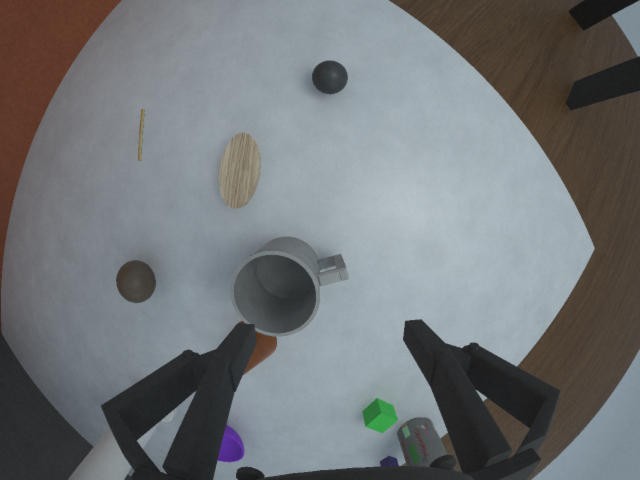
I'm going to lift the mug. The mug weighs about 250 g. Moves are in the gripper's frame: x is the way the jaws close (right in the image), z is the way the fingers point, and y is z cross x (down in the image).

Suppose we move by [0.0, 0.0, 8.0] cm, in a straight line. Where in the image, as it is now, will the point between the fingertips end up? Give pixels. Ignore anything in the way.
[326, 287]

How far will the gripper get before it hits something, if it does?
All the way
